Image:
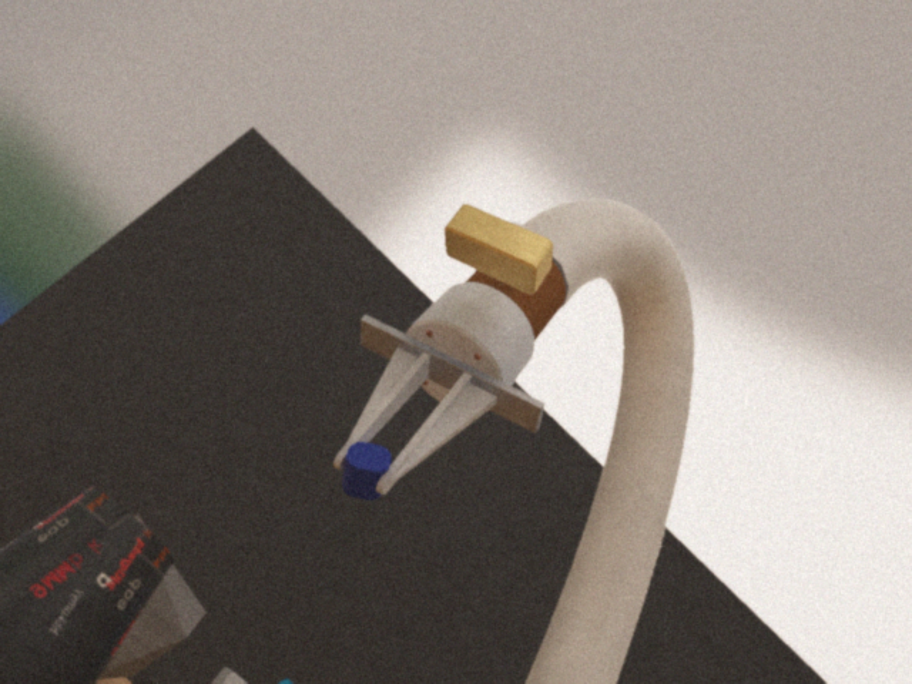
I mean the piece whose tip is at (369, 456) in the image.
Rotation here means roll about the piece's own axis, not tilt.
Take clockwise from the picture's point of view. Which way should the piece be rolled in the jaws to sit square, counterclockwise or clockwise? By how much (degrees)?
clockwise, 22 deg

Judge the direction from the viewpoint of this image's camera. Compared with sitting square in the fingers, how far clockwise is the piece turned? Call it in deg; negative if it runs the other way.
-22

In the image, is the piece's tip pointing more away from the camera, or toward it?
toward

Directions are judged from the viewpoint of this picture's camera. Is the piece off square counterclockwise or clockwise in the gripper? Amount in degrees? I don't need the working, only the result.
counterclockwise, 22 deg
